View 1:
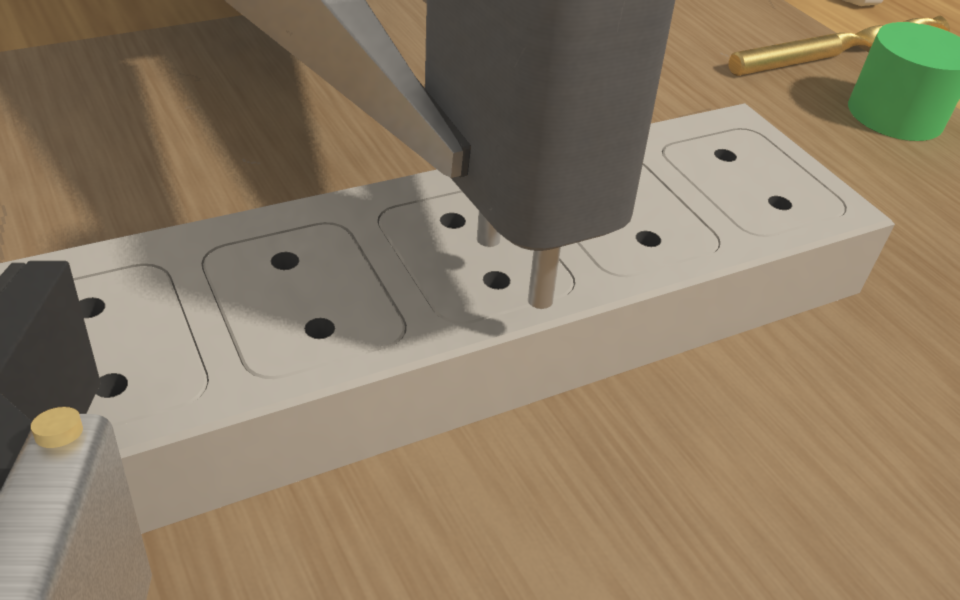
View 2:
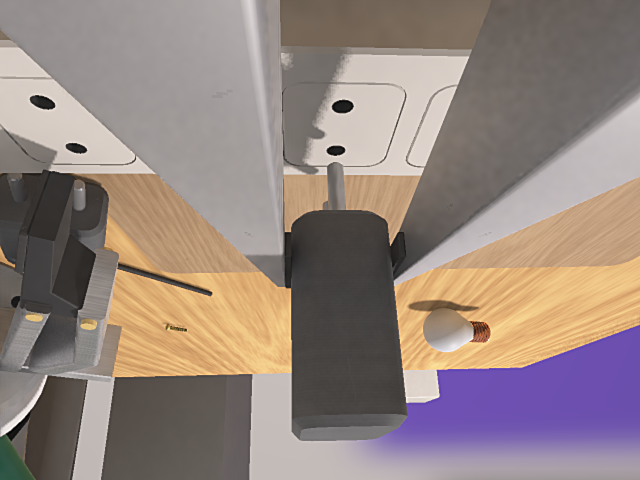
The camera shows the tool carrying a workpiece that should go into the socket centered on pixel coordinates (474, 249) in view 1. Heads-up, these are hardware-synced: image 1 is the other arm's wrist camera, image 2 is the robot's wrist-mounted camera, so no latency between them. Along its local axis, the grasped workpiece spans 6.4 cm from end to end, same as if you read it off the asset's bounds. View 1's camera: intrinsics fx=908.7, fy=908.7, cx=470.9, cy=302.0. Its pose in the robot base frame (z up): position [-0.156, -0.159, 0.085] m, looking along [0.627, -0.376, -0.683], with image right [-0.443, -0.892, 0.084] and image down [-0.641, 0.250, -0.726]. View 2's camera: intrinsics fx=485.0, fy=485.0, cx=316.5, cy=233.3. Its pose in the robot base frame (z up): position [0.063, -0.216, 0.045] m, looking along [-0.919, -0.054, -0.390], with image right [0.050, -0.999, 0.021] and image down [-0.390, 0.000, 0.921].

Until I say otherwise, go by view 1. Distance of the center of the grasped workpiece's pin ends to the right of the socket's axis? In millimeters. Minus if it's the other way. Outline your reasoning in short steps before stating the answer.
Tip at (513, 271), socket at (474, 249)
Gap along the axis ≈ 7.5 mm
Pushed straight in, it lands at (508, 302)
Its miss has a component of 40.9 px right
Scale that way ≈ 5.33 px/mm
Offset = 40.9 / 5.33 = 7.7 mm
So: 7.7

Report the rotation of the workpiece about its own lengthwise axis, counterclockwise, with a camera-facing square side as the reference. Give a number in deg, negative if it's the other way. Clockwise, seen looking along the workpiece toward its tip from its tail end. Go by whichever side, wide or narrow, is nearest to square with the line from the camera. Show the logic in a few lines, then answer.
Across its tip, its midline runs from (502, 274) to (523, 268)
Square to the camera, that would run from (501, 270) to (524, 272)
So it's rolled about 32° counterclockwise
So: 32

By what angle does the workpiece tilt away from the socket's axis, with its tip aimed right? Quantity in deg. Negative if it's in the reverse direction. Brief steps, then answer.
Tip at (513, 271)
30 mm back along its center line: (529, 118)
If it were straight, that would be at (535, 125)
The difference has a component of 7.3 px left
At about 6.47 px/mm, that's 7.3 / 6.47 = 1.1 mm
Its tail end leans asin(1.1 / 30) = 2° that way, so its tip points right
So: 2

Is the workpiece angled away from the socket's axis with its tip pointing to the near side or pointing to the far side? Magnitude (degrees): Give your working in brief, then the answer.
If it were straight, the workpiece would be seen about 49° from end-on
It's seen about 53° from end-on
Its tail end leans 53 - 49 = 4° to the far side, so its tip points to the near side
So: 4 deg to the near side

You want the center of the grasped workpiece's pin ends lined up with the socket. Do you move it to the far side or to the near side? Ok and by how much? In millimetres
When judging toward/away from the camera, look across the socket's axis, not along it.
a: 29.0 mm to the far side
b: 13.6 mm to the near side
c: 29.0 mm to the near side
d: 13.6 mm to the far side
d

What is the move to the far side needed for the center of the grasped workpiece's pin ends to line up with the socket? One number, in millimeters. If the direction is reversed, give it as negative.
13.6

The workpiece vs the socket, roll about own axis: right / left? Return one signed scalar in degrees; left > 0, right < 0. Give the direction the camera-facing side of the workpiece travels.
0

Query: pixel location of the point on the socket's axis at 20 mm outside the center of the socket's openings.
(483, 163)

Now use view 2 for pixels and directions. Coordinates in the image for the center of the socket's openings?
(339, 130)

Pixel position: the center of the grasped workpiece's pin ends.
(332, 185)

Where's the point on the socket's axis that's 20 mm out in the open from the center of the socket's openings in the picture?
(342, 200)

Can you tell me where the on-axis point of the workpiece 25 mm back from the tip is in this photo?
(336, 268)

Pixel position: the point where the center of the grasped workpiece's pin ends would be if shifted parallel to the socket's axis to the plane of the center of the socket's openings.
(331, 162)

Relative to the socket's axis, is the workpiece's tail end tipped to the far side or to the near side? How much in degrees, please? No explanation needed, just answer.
4 deg to the near side

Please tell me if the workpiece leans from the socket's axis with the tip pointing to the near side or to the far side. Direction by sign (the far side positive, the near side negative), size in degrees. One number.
4
